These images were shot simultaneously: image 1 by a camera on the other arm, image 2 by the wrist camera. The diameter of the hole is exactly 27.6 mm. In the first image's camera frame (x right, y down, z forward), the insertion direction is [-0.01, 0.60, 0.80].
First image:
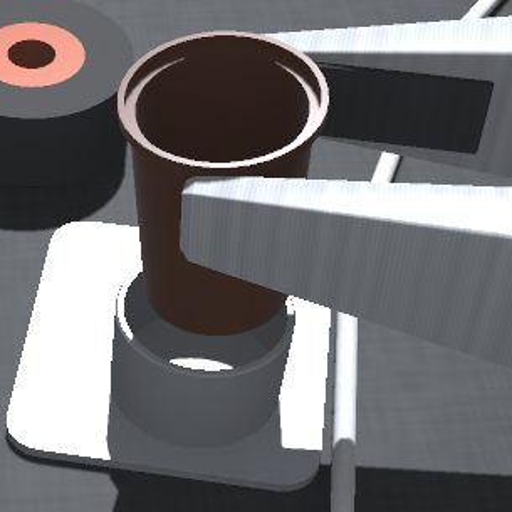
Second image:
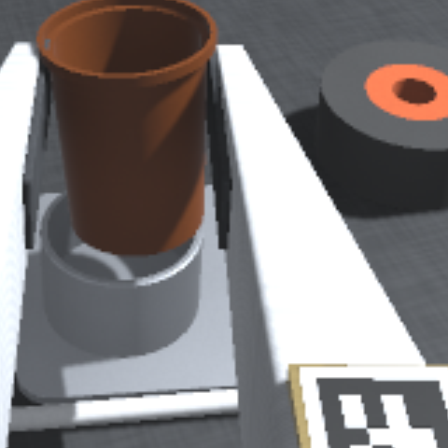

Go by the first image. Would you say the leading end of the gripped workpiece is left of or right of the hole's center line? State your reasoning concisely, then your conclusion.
Lower end at (217, 281), hole at (205, 309)
Gap along the axis ≈ 4.0 mm
Pushed straight in, it lands at (214, 298)
Its miss has a component of 7.3 px right
Scale that way ≈ 6.0 px/mm
Offset = 7.3 / 6.0 = 1.2 mm
Final answer: right
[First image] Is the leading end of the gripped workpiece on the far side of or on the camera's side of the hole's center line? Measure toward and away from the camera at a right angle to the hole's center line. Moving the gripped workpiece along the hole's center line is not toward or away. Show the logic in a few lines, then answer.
The first image: lower end at (217, 281), hole at (205, 309)
The second image: lower end at (137, 213), hole at (121, 226)
Let g be the gap along the axis, d the offset away from the first image's camera, and s the offset to the right in the first image
s ≈ 1.2 mm
In the first image it looks 4.8 mm out along the axis: 0.71 g + 0.7 d = 4.8
In the second image it looks 2.8 mm across the axis (right is positive): 1.0 d + 0.07 s = 2.8
Solving: g = 4.1 mm, d = 2.7 mm
Final answer: far side
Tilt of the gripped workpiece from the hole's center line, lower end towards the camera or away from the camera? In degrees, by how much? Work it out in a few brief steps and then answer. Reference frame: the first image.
Lower end at (217, 281)
30 mm back along its center line: (220, 138)
If it were straight, that would be at (239, 133)
The difference has a component of 6.3 px towards the camera
At about 4.26 px/mm, that's 6.3 / 4.26 = 1.5 mm
Its back end leans asin(1.5 / 30) = 3° that way, so its lower end points away from the camera
Final answer: away, 3°
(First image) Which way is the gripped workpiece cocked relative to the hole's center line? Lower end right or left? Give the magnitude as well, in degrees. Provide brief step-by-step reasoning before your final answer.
Lower end at (217, 281)
30 mm back along its center line: (220, 138)
If it were straight, that would be at (239, 133)
The difference has a component of 18.0 px left
At about 6.78 px/mm, that's 18.0 / 6.78 = 2.7 mm
Its back end leans asin(2.7 / 30) = 5° that way, so its lower end points right
Final answer: right, 5°
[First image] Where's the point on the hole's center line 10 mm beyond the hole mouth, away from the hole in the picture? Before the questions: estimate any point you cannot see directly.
(212, 264)
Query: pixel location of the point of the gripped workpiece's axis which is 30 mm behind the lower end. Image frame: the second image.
(129, 71)
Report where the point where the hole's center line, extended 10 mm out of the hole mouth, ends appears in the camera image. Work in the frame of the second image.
(121, 184)
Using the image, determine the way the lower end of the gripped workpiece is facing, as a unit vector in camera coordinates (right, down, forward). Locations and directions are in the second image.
[0.04, 0.89, 0.46]
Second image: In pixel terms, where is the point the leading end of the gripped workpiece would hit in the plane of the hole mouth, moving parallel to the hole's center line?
(136, 230)
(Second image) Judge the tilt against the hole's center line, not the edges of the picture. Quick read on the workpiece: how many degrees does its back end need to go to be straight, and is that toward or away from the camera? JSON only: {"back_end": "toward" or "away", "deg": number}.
{"back_end": "toward", "deg": 5}
